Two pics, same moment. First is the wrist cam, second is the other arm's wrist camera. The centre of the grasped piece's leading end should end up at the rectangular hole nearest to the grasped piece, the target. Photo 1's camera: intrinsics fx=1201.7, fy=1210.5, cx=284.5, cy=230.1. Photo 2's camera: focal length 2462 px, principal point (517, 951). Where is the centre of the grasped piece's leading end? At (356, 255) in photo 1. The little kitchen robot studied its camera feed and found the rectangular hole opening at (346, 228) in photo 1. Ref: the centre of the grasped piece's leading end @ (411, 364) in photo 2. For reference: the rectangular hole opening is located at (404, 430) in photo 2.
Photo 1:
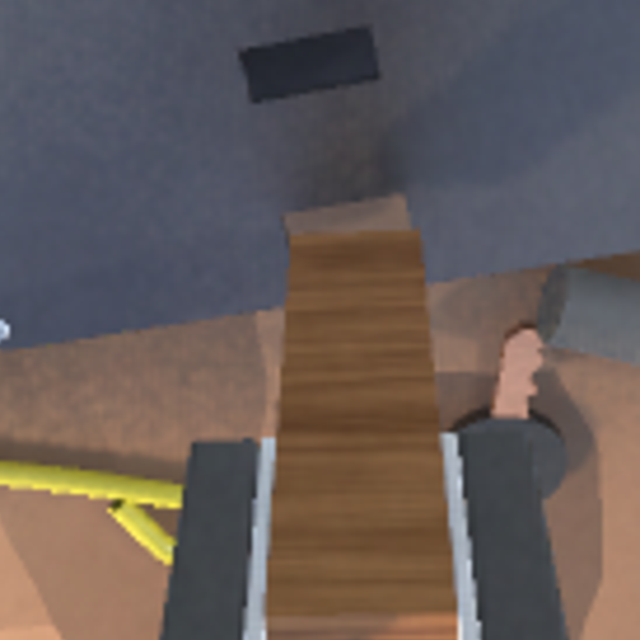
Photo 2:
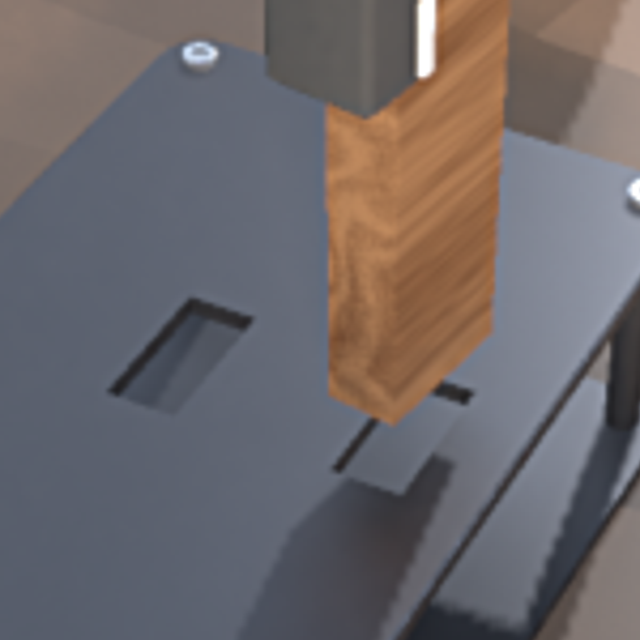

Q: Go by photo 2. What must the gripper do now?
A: Turn the grasped piece 8° counterclockwise, as seen from its back end. Shift the grasped piece 1 mm left and 1 mm to the near side. Then push it straight in.
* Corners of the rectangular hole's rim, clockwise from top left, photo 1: (279, 215), (404, 193), (413, 241), (291, 261)
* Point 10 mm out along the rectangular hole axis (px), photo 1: (346, 264)
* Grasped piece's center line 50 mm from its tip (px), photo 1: (359, 501)
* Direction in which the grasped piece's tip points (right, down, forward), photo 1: [0.04, -0.53, 0.84]
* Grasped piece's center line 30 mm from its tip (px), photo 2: (417, 119)
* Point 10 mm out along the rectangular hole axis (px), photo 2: (405, 357)
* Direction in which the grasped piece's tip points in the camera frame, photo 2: [-0.05, 0.61, 0.79]
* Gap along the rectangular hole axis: 8 mm
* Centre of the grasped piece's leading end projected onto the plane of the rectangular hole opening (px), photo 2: (410, 422)
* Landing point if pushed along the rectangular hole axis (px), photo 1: (356, 226)
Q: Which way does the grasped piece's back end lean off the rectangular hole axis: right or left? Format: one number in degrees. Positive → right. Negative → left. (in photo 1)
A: 0
